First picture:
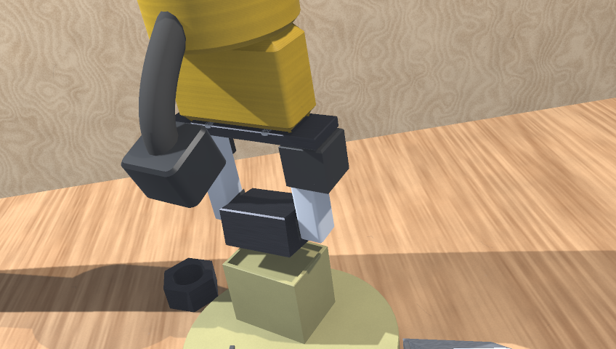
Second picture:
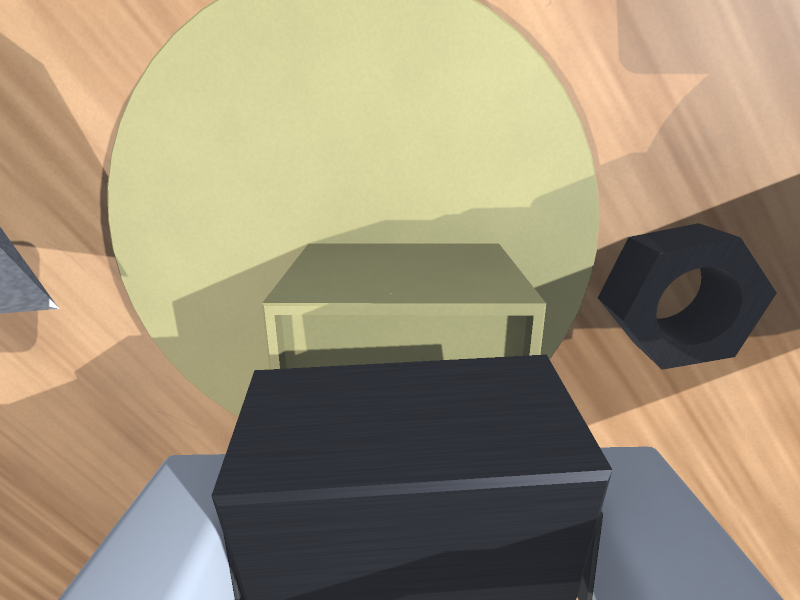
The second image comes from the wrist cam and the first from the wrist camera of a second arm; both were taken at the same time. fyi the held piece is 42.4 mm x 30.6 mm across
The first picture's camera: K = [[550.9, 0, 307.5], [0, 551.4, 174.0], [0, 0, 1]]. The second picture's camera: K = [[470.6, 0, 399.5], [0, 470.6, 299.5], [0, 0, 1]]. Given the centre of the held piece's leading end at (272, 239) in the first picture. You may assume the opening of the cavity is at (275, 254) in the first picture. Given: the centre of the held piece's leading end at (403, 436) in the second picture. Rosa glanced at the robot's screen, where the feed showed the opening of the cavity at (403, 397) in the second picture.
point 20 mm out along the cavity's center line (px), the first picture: (269, 226)
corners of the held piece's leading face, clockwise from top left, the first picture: (227, 245), (257, 223), (317, 232), (289, 257)
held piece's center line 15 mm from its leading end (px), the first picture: (269, 214)
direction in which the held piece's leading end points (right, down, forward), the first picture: [0.11, 0.93, 0.35]
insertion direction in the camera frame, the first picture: [0.13, 0.86, 0.49]
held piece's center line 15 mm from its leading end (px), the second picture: (411, 518)
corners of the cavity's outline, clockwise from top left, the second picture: (274, 315), (533, 315), (517, 469), (290, 468)
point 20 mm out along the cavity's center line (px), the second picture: (403, 473)
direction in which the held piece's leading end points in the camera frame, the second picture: [-0.06, -0.48, 0.87]
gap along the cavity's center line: 10.7 mm
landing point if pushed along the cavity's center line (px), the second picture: (403, 399)
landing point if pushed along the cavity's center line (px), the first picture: (275, 254)
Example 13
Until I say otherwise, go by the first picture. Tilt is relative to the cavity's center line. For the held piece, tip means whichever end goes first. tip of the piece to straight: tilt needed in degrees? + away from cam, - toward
+9°
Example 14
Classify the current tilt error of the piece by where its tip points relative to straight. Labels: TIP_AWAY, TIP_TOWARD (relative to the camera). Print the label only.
TIP_TOWARD
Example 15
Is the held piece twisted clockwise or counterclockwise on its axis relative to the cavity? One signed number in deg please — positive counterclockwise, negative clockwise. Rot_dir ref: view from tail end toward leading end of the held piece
+1
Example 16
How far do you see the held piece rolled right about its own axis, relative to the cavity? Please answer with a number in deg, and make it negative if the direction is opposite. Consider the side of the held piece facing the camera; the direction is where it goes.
+1
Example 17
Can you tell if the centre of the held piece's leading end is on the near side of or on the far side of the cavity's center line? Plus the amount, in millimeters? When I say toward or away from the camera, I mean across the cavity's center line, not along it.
far side, 0.5 mm
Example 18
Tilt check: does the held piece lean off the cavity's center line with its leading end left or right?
left
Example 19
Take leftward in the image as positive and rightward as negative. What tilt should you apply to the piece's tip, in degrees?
-2°
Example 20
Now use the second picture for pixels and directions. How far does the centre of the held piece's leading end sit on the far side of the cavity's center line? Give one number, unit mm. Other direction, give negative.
+0.6
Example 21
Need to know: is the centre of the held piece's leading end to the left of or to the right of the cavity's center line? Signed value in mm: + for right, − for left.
0.0
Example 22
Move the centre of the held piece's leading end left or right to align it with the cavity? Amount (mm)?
0.0 mm
